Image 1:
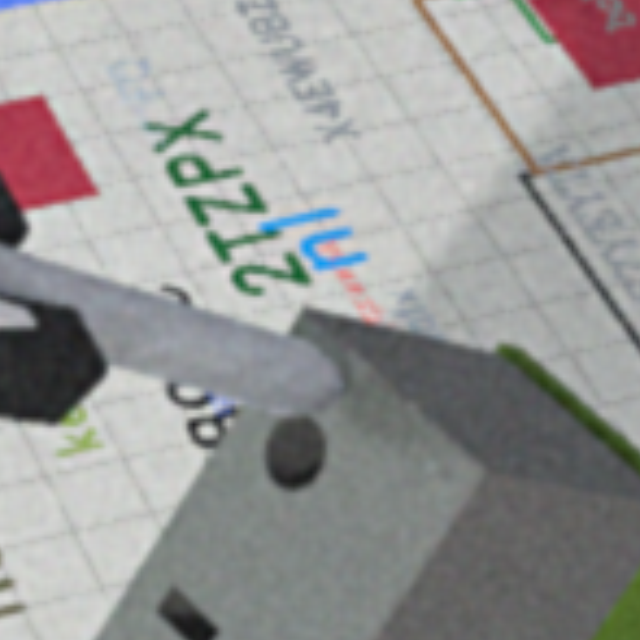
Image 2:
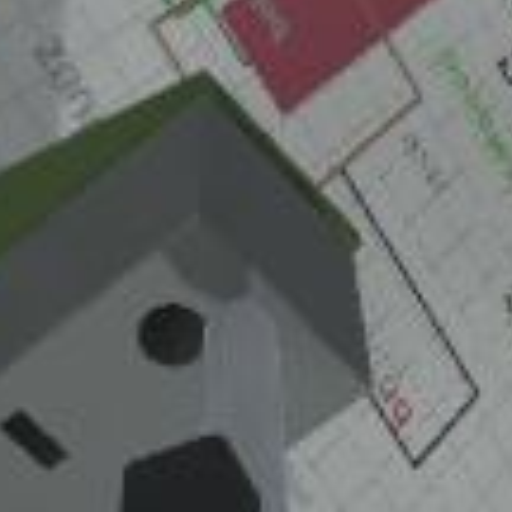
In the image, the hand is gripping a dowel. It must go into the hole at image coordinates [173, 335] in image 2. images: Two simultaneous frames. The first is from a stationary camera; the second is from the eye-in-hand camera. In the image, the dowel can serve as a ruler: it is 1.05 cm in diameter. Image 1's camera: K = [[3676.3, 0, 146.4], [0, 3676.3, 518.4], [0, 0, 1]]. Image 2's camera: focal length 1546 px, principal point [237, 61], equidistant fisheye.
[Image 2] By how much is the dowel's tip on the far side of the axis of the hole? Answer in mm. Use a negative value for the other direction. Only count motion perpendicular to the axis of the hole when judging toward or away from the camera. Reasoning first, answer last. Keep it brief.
Image 2: leading end at [239, 318], hole at [173, 335]
Image 1: leading end at [322, 386], hole at [295, 452]
Let g be the gap along the axis, d the offset away from image 2's camera, and s the offset to the right in image 2
s ≈ 9.7 mm
In image 2 it looks -3.2 mm out along the axis: 0.5 g + 0.86 d - 0.04 s = -3.2
In image 1 it looks -1.9 mm out along the axis: 0.62 g - 0.28 d - 0.74 s = -1.9
Solving: g = 5.6 mm, d = -6.5 mm
Final answer: -6.5

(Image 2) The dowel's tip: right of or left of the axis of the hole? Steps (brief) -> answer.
Leading end at [239, 318], hole at [173, 335]
Gap along the axis ≈ 5.5 mm
Pushed straight in, it lands at [239, 300]
Its miss has a component of 65.4 px right
Scale that way ≈ 6.76 px/mm
Offset = 65.4 / 6.76 = 9.7 mm
Final answer: Right

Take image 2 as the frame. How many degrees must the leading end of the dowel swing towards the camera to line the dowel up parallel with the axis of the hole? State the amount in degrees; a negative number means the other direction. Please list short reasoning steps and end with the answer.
Leading end at [239, 318]
30 mm back along its center line: [241, 423]
If it were straight, that would be at [240, 433]
The difference has a component of 9.6 px closer to the camera
At about 6.53 px/mm, that's 9.6 / 6.53 = 1.5 mm
Its tail end leans asin(1.5 / 30) = 3° that way, so its leading end points farther from the camera
Final answer: 3
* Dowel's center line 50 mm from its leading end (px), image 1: [82, 314]
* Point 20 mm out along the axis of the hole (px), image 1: [204, 434]
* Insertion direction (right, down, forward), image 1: [0.64, 0.11, 0.76]
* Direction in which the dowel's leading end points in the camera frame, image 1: [0.64, 0.15, 0.75]
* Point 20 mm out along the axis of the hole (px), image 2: [168, 408]
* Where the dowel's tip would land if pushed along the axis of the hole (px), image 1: [346, 392]

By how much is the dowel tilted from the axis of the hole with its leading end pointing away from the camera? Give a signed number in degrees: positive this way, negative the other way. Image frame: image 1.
-1
